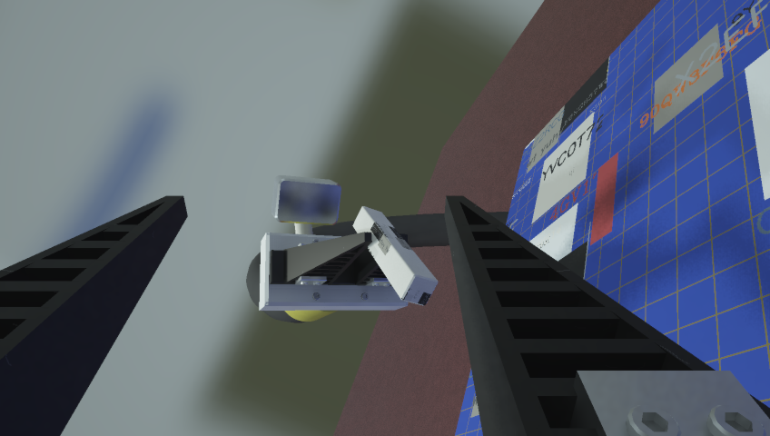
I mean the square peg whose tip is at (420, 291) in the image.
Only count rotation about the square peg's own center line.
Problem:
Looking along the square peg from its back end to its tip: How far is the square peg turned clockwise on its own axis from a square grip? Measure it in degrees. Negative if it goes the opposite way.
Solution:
-15
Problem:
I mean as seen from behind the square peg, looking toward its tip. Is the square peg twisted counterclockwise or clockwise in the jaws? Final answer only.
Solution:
counterclockwise
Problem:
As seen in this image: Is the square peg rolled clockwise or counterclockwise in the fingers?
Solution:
clockwise
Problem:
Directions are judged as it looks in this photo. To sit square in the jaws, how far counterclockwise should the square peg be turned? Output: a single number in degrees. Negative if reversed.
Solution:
15
